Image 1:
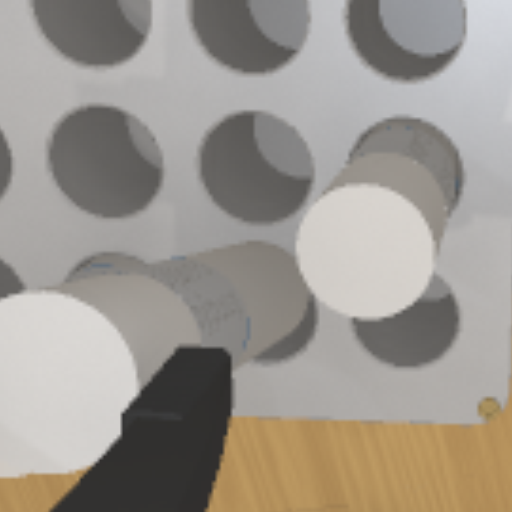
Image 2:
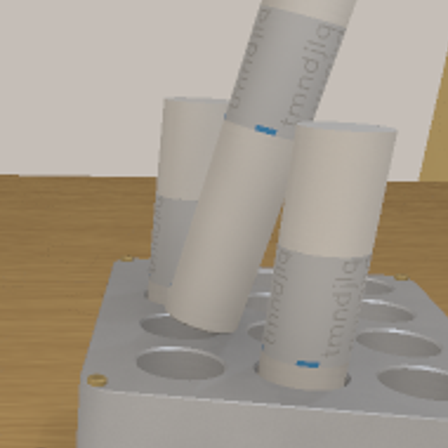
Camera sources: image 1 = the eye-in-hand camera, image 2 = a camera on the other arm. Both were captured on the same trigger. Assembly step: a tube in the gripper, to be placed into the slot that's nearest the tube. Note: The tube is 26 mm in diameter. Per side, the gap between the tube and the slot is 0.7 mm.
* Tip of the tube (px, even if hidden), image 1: [258, 292]
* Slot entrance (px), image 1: [261, 313]
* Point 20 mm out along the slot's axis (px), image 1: [243, 339]
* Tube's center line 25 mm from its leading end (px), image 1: [232, 303]
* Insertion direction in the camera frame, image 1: [-0.01, -0.35, 0.94]
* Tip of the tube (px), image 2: [199, 320]
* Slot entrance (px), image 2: [180, 325]
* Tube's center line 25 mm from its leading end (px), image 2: [223, 250]
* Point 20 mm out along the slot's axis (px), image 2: [186, 268]
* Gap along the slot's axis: 2.5 mm
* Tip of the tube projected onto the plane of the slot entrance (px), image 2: [199, 327]
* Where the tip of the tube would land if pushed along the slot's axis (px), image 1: [260, 289]
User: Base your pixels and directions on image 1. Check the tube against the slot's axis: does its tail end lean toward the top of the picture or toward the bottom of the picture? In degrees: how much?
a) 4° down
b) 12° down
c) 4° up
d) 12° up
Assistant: d
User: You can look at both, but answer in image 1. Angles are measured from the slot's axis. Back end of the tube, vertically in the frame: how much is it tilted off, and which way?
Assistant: 12°, up
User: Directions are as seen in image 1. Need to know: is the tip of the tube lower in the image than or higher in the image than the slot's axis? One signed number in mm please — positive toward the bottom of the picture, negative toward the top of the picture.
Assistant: -6.4
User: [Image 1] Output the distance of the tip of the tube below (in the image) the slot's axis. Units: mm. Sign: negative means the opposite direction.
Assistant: -6.4
